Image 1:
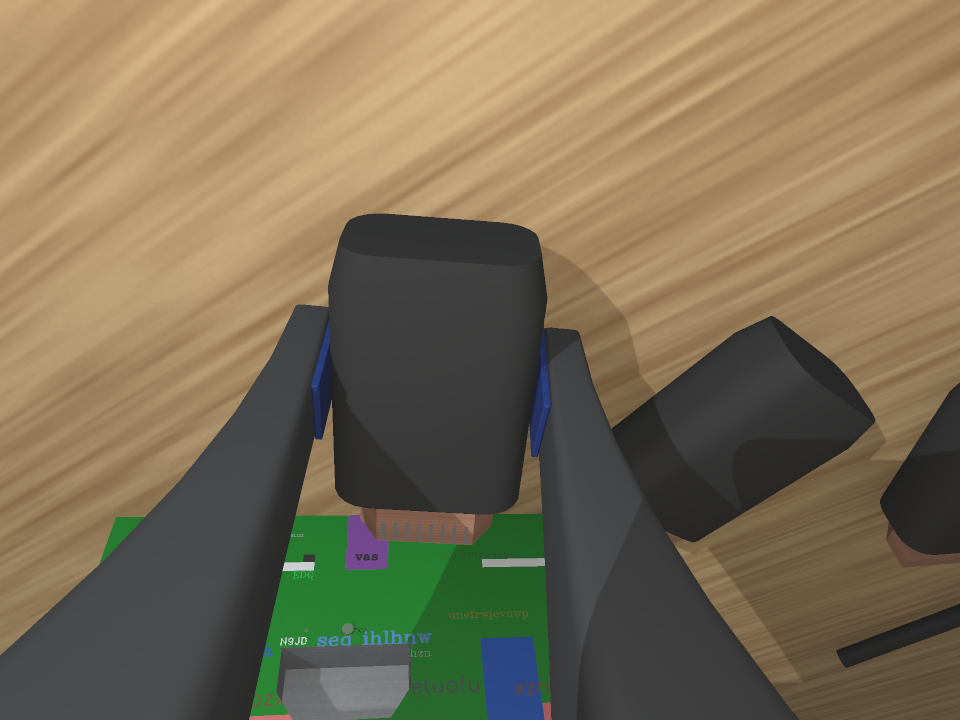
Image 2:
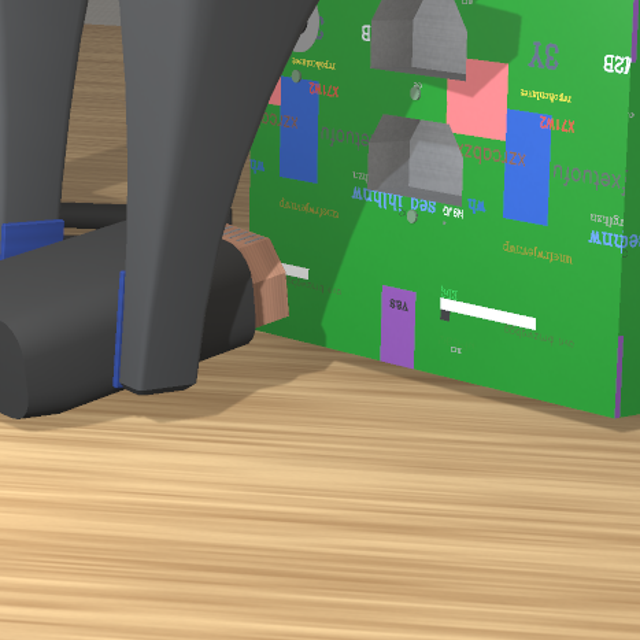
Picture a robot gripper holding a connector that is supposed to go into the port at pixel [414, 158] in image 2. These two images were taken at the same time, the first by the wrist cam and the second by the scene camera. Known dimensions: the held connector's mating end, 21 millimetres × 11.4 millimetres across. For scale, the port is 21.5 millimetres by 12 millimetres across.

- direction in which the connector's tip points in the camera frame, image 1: [-0.08, 0.85, 0.52]
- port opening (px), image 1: [344, 681]
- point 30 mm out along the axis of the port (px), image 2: [257, 168]
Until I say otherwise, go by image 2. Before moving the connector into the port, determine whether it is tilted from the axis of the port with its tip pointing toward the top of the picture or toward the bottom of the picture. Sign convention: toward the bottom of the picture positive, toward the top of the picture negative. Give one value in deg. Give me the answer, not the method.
-11
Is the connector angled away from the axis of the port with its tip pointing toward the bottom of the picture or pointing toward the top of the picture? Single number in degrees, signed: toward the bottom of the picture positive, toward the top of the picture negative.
-11
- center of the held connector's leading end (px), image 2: [241, 263]
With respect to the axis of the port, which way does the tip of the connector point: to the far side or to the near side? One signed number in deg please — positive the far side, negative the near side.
-1
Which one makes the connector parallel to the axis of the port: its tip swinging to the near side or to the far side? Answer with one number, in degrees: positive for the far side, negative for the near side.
1
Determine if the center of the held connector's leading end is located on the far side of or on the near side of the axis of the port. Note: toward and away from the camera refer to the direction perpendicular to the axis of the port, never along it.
far side
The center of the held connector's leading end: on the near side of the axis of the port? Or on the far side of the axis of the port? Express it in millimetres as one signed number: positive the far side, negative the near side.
15.0
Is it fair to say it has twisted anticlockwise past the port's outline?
No
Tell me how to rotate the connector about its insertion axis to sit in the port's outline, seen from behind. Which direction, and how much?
Counterclockwise, 6 degrees
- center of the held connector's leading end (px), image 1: [426, 517]
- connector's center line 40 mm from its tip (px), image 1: [439, 292]
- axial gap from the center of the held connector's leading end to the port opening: 22.8 mm
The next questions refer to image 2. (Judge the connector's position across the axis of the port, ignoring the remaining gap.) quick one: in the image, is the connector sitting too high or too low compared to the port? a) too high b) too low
b
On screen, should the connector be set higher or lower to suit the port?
higher
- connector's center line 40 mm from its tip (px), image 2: [18, 339]
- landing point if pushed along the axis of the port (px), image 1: [419, 589]
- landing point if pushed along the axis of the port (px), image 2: [358, 251]
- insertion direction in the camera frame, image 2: [0.69, -0.13, 0.71]
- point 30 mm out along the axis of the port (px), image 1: [340, 586]
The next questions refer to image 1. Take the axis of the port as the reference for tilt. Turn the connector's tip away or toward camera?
away
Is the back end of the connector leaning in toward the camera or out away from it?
away
